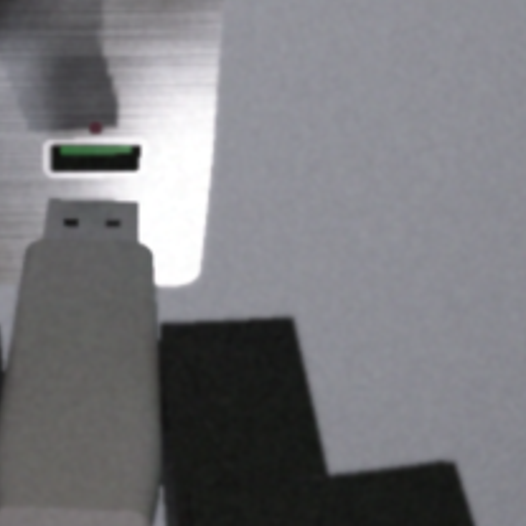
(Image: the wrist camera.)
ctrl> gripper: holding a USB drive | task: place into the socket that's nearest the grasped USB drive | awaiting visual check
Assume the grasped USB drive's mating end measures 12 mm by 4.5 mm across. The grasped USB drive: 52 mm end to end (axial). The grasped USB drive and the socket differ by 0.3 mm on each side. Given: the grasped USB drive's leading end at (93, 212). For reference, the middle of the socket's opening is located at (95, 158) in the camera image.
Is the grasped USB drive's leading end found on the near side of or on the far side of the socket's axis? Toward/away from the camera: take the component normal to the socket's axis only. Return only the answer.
far side

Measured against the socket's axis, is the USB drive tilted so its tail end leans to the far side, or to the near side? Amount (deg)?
9° to the near side

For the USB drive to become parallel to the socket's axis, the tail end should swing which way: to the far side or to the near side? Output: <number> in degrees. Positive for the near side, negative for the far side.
-9

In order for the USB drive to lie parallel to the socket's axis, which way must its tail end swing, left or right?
right

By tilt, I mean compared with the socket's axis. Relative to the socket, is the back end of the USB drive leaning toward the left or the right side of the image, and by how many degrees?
Toward the left side, 3 degrees
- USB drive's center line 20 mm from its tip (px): (87, 310)
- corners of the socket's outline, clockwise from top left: (48, 143), (142, 142), (140, 171), (49, 172)
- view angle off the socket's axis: 40°
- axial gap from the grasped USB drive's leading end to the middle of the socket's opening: 8 mm
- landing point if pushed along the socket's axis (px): (92, 171)
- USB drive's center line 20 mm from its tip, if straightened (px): (96, 328)
